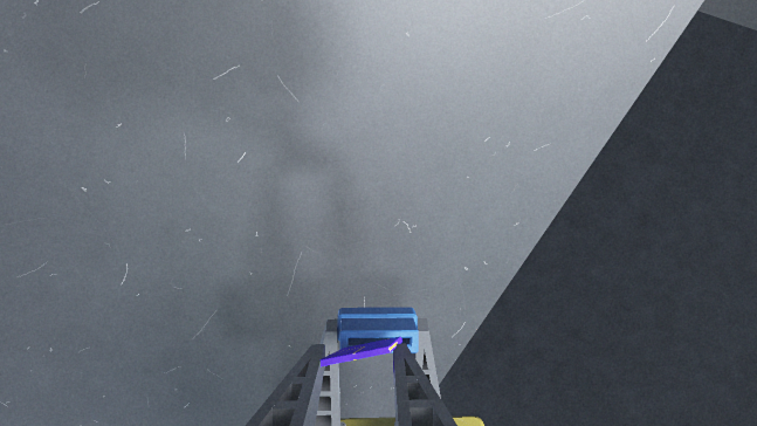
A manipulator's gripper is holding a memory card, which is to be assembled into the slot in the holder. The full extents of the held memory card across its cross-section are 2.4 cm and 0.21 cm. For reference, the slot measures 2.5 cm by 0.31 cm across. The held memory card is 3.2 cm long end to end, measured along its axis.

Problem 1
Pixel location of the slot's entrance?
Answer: (379, 342)
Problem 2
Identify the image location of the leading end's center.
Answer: (372, 344)
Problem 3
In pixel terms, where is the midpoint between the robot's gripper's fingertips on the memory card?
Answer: (359, 352)
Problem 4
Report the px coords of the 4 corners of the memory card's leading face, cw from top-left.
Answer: (342, 348), (401, 336), (402, 341), (343, 353)
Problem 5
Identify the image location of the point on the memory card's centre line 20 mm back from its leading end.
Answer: (361, 351)
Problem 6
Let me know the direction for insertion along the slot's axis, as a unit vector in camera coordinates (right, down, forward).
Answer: [-0.05, -0.14, 0.99]
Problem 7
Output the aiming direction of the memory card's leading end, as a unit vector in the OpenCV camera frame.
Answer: [0.17, 0.16, 0.97]
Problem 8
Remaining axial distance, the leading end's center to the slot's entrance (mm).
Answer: 2.4 mm
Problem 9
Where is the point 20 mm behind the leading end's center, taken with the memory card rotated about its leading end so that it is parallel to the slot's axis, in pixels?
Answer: (374, 369)
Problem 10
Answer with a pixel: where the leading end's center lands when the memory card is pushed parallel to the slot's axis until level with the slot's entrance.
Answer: (371, 342)
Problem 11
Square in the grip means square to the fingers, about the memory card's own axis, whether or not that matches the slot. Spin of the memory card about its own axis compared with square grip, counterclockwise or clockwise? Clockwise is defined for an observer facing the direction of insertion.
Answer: counterclockwise
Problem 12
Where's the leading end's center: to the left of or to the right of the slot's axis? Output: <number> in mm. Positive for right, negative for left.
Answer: -2.9
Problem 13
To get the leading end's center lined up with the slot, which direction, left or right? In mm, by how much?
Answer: 2.9 mm right
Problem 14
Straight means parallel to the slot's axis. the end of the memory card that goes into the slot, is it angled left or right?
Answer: right
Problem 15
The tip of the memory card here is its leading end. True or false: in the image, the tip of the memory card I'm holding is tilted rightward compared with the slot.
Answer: True
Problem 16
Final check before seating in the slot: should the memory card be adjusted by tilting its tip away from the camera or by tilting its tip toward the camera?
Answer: It should be adjusted by tilting its tip 19° toward the camera.
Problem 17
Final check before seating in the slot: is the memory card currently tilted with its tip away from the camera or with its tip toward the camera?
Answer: It is tilted with its tip 19° away from the camera.
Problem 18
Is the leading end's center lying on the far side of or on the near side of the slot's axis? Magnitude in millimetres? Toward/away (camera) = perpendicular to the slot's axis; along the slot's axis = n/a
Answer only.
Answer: 0.3 mm to the near side
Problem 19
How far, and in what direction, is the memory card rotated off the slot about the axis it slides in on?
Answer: 14 degrees counterclockwise
